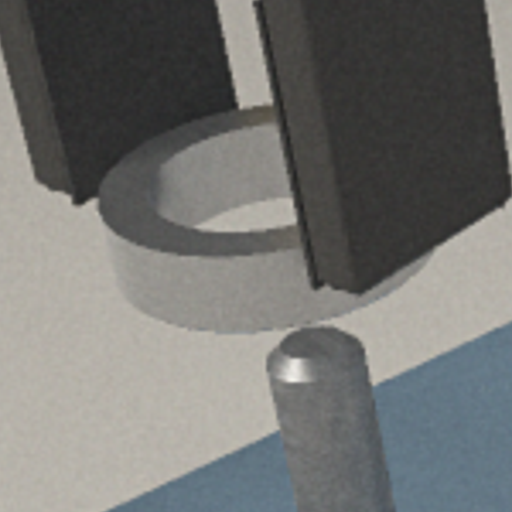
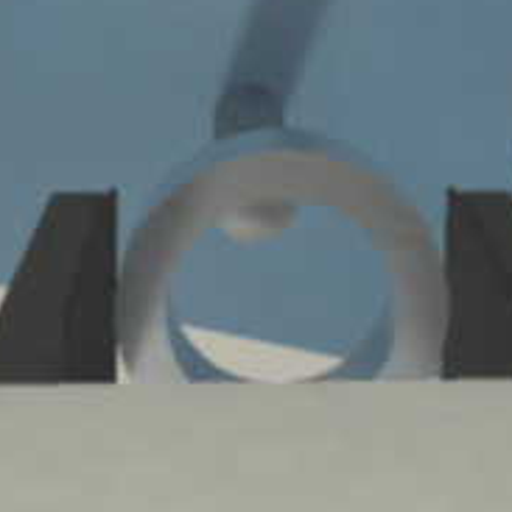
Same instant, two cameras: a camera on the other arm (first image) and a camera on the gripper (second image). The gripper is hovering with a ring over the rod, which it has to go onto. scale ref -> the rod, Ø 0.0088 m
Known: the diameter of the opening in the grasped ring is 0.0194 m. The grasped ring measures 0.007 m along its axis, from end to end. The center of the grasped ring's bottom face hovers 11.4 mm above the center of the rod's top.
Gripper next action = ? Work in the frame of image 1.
It's lined up and straight, so push it straight on.

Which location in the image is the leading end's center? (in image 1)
(280,250)

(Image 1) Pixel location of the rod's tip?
(312,342)

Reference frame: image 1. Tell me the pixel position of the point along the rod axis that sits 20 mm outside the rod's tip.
(271,140)

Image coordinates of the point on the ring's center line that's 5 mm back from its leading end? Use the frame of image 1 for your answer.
(269,198)

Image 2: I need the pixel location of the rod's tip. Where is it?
(254,203)

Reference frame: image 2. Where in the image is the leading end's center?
(279,278)

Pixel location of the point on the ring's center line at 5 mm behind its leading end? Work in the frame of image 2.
(281,301)

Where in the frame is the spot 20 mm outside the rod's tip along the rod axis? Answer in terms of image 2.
(260,284)

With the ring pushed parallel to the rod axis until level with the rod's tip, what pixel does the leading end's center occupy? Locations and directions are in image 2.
(274,233)

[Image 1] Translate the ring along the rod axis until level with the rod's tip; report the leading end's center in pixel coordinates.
(303,363)
